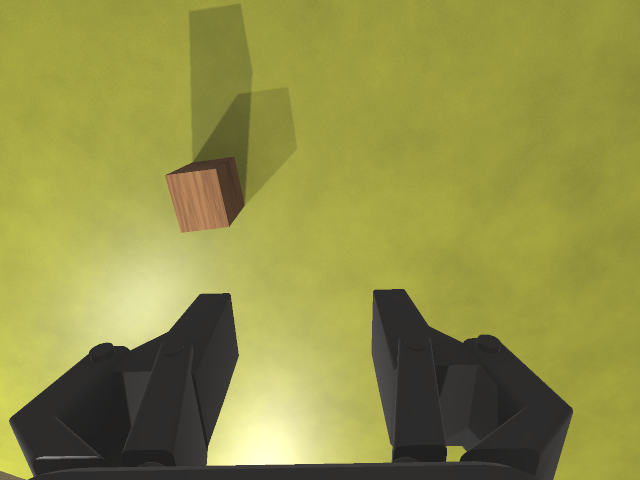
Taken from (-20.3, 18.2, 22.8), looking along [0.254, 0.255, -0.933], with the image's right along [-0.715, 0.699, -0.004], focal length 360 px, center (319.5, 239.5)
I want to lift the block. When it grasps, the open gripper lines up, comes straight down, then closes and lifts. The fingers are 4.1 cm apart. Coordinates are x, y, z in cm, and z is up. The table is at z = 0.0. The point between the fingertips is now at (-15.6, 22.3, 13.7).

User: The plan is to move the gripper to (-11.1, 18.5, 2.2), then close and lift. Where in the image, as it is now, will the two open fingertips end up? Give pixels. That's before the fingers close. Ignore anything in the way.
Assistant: (181, 219) and (249, 217)

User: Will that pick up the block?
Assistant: Yes
